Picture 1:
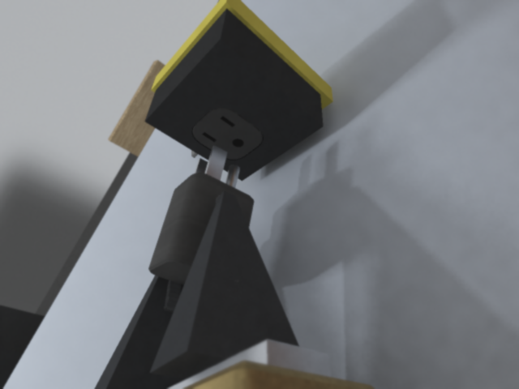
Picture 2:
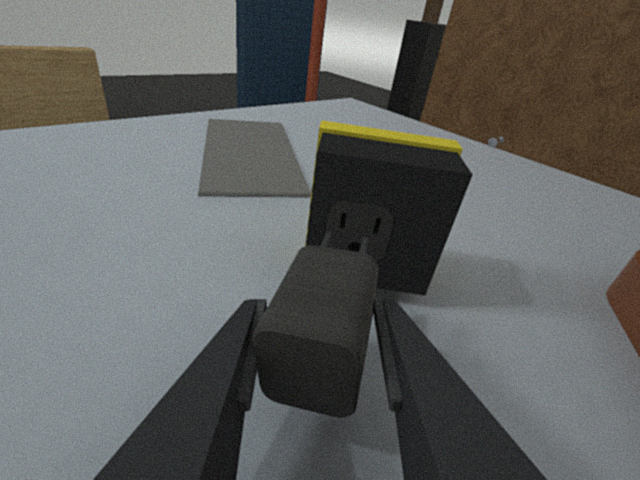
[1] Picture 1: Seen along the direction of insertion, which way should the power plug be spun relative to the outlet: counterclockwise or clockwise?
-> It should be spun clockwise.
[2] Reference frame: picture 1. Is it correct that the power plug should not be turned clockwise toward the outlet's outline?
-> No
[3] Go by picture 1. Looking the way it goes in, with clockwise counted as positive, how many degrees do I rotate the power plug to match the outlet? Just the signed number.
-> +6.9
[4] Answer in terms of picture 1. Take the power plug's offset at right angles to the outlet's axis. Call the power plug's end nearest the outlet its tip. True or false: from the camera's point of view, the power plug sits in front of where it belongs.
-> False
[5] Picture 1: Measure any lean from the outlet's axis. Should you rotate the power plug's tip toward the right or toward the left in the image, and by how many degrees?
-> Toward the left, 5.2°
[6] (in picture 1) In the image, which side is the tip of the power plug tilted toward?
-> Right
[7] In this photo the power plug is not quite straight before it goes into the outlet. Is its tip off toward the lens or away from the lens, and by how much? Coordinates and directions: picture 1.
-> Toward the lens, 7.6°
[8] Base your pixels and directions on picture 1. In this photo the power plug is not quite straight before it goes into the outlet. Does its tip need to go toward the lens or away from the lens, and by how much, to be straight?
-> Away from the lens, 7.6°
